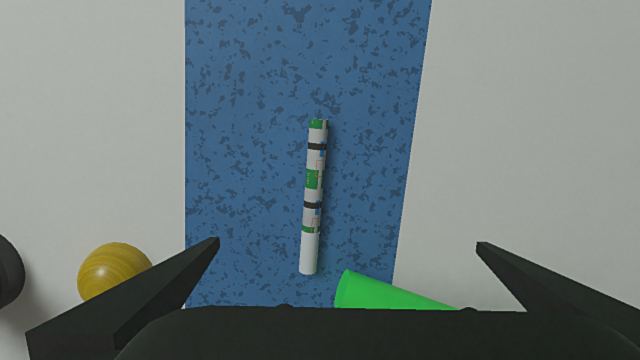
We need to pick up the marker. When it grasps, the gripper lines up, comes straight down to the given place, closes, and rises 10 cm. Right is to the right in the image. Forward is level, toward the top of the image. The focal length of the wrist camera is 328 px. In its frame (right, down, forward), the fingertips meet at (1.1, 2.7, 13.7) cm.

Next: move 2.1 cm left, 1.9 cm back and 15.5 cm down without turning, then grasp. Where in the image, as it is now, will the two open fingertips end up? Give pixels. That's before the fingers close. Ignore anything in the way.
(252, 195) and (371, 196)

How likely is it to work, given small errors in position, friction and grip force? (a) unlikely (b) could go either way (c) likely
c
